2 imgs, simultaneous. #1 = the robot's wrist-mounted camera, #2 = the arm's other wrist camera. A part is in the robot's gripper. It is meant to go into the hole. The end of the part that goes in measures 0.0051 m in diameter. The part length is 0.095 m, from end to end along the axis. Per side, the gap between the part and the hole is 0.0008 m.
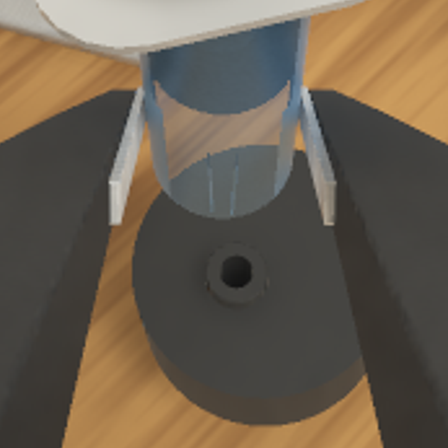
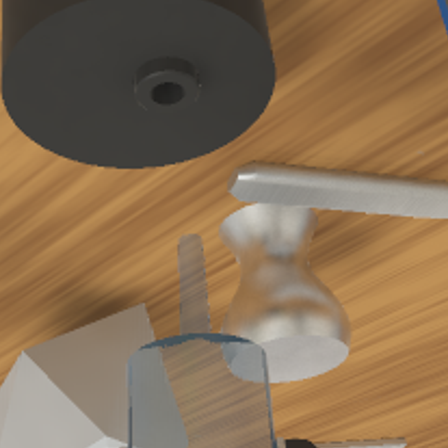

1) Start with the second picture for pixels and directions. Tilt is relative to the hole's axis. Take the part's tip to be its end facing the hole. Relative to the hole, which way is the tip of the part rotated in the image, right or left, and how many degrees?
Right, 2.6 degrees

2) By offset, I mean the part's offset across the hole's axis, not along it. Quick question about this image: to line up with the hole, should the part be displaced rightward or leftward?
It should be displaced leftward.

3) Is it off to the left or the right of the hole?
right
